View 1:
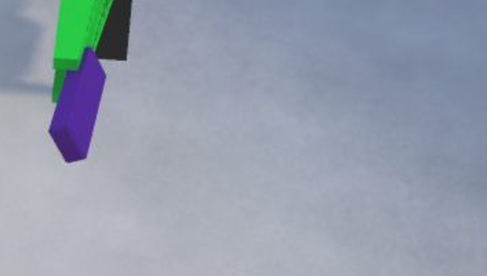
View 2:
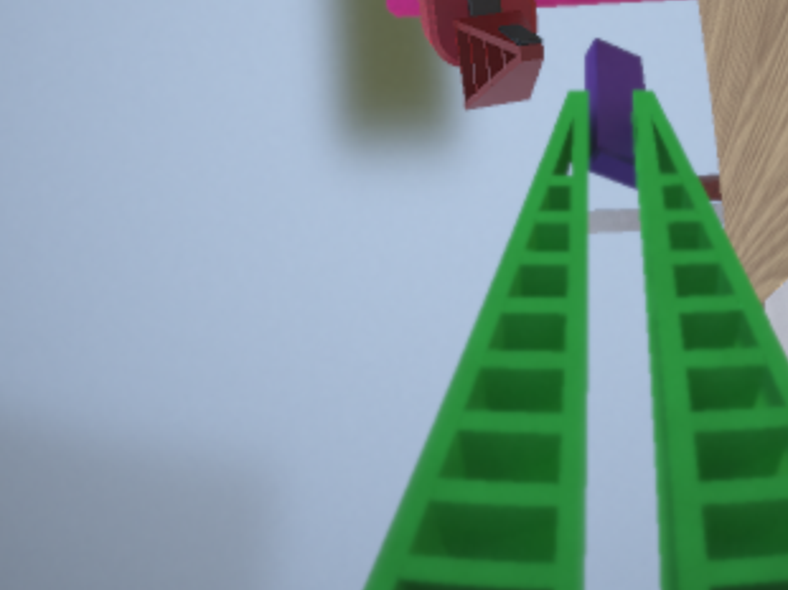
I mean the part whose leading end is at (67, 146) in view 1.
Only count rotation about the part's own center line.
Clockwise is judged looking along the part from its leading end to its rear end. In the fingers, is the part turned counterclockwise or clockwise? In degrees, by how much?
Counterclockwise, 27°
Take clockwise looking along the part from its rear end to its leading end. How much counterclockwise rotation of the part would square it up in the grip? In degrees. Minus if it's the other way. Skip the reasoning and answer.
27
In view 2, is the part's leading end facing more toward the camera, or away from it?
Away
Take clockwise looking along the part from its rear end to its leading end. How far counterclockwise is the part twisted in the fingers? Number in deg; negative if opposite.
-27
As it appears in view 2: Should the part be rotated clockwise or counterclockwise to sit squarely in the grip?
Counterclockwise
